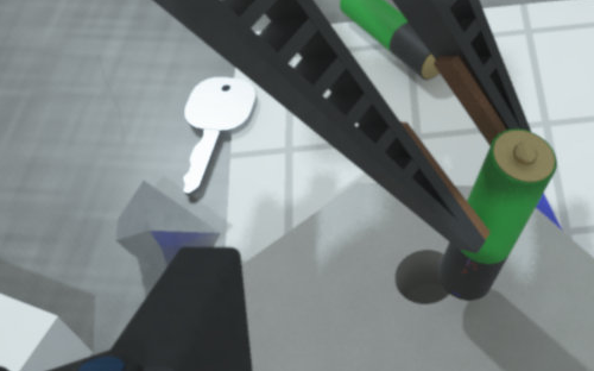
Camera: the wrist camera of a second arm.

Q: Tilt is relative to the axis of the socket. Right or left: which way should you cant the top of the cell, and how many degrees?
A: Left, 15.6 degrees
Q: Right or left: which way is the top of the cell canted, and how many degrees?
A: Right, 15.6 degrees
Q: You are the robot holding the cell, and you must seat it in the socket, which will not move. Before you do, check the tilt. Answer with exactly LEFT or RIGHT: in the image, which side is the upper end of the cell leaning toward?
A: RIGHT
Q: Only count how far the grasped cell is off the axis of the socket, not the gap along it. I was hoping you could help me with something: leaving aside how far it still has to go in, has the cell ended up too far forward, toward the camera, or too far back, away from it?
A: forward
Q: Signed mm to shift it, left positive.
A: 10 mm
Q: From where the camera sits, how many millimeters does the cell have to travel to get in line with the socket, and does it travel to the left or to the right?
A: 10 mm, to the left
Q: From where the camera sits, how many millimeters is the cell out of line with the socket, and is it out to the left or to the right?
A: 10 mm, to the right
